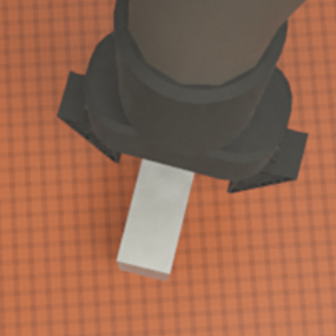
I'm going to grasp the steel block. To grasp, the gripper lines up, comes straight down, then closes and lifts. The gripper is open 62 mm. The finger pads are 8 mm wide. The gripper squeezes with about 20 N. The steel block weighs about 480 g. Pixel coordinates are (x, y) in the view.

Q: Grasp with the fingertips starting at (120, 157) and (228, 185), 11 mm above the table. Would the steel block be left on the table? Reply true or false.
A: false
